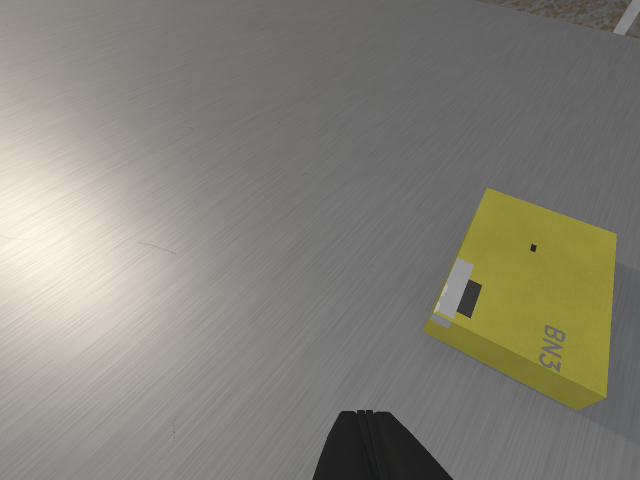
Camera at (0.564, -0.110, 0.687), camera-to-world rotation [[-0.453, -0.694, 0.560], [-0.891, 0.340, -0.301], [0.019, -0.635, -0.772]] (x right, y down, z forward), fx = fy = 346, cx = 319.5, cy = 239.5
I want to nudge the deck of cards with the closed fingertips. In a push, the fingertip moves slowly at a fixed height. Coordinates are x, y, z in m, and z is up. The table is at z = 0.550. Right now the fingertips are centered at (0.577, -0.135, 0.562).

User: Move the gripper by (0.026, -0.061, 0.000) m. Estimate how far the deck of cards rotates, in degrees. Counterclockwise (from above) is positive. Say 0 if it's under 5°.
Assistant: -10

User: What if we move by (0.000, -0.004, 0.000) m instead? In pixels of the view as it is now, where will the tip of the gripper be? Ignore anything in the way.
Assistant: (375, 424)

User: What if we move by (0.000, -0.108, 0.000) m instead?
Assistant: (585, 300)
